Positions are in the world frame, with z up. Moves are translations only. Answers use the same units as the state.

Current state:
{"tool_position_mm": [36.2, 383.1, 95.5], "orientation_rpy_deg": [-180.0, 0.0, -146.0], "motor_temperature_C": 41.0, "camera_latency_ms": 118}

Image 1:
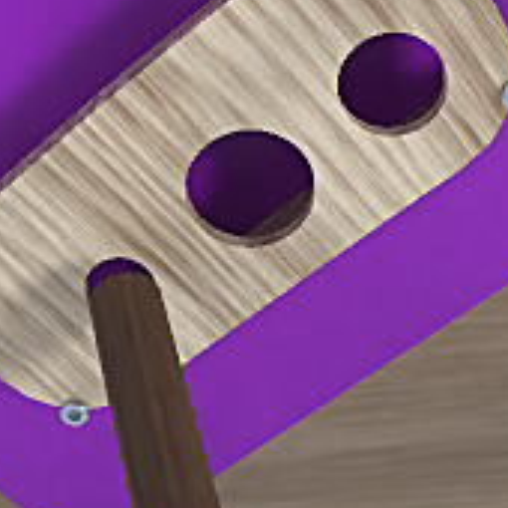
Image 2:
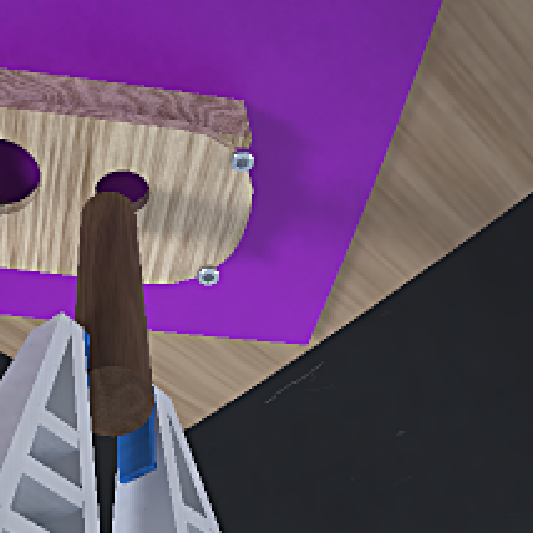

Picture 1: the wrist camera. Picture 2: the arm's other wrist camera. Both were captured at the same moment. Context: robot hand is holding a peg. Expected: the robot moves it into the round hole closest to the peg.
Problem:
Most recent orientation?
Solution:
[-180.0, 0.0, -146.0]
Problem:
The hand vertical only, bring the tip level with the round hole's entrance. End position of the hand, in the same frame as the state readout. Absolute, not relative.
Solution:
[36.2, 383.1, 87.3]
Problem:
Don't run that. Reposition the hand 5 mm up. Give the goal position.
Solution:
[36.2, 383.1, 100.5]
